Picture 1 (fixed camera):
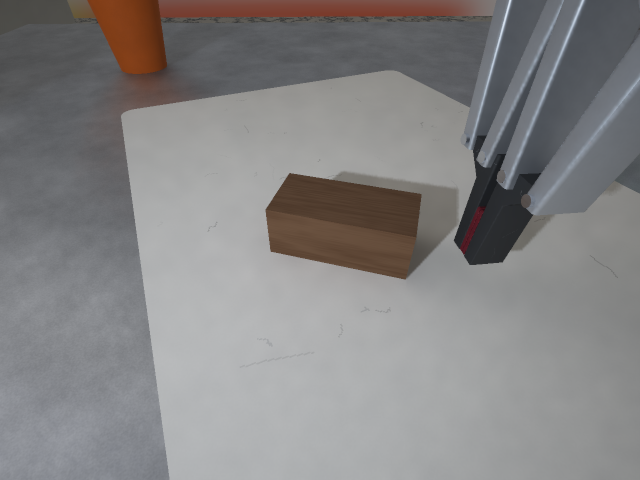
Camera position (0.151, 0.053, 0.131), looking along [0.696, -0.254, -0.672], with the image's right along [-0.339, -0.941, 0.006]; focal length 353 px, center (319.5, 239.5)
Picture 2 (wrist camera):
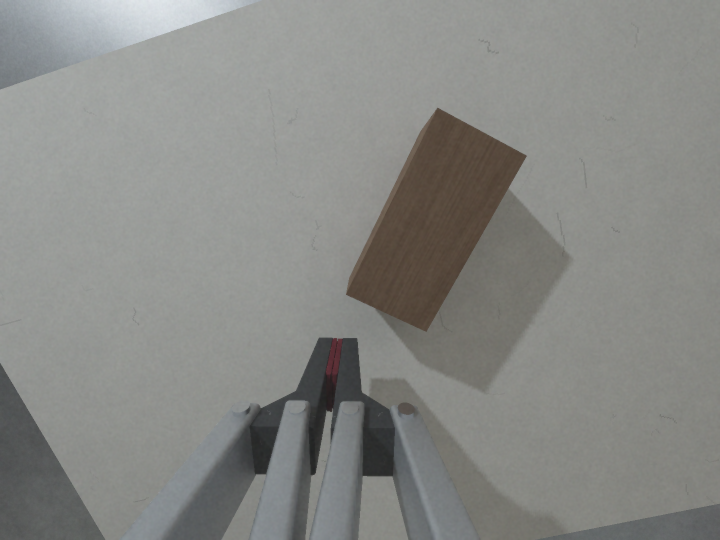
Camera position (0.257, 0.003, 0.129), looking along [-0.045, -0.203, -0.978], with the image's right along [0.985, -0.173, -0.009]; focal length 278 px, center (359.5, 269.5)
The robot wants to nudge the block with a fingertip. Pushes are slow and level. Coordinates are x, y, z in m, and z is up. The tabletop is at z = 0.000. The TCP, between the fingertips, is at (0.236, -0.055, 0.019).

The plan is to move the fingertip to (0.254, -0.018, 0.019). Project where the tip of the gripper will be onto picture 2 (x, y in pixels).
(363, 264)

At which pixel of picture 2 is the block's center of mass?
(423, 226)

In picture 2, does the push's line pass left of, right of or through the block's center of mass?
Left of it

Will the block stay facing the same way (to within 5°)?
No

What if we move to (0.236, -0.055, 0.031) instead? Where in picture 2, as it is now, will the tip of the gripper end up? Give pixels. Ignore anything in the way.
(335, 370)

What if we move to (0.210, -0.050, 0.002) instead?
(286, 337)
